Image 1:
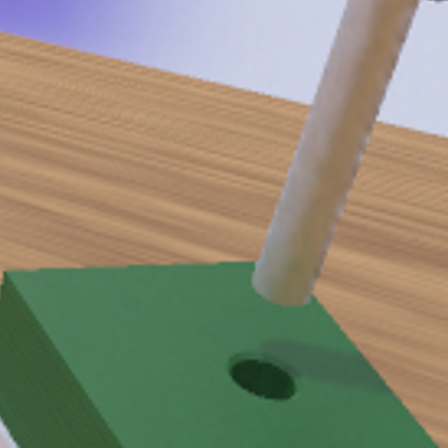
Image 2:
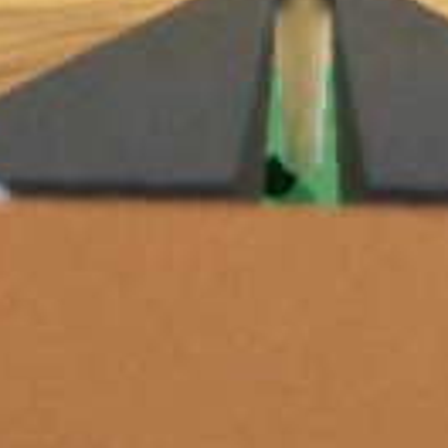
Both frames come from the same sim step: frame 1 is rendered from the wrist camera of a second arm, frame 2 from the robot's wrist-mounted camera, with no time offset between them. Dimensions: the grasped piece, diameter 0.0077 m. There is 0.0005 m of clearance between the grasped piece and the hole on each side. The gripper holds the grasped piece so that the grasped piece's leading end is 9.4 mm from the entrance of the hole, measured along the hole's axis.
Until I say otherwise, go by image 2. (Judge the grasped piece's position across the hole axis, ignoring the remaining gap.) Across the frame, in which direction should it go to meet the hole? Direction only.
left

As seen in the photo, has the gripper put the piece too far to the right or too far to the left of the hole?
It has put it too far to the right.

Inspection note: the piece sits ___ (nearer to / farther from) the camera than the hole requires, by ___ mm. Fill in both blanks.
Nearer to, 1.6 mm

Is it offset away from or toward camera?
Toward
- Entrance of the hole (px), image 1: (265, 375)
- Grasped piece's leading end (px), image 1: (281, 288)
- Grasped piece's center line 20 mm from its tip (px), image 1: (331, 146)
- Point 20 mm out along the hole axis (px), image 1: (314, 239)
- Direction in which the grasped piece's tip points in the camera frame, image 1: [-0.26, 0.72, 0.64]
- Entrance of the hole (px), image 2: (273, 175)
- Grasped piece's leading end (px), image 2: (301, 156)
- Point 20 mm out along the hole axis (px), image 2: (271, 117)
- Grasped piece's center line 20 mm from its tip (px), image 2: (302, 93)
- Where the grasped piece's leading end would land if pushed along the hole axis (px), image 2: (300, 182)
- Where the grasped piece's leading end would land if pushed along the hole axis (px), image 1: (259, 350)
